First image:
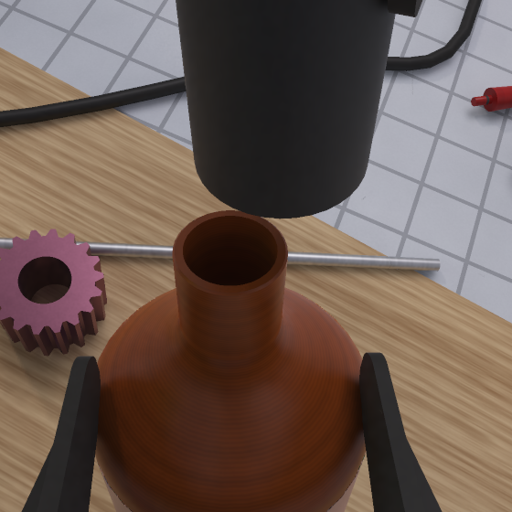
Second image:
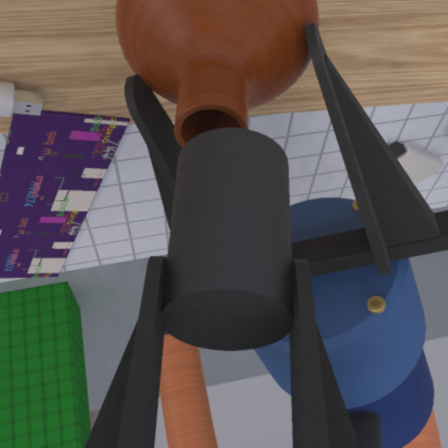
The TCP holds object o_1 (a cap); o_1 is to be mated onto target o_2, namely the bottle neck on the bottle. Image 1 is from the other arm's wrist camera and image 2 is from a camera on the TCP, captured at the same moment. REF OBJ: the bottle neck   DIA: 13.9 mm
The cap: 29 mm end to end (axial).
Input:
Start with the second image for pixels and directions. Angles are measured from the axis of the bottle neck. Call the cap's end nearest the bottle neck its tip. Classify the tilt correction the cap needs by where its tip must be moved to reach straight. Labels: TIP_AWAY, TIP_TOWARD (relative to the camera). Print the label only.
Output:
TIP_AWAY
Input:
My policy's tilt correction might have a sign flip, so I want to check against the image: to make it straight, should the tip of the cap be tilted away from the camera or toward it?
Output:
The tip should be tilted away from the camera.
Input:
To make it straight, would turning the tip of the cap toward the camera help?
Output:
No
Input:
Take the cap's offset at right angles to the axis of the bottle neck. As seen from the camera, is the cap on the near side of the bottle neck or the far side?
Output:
near
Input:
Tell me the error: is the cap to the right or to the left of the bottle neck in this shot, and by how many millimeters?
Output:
To the right, 4.2 millimeters
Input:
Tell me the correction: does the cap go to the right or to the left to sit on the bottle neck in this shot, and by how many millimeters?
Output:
To the left, 4.2 millimeters
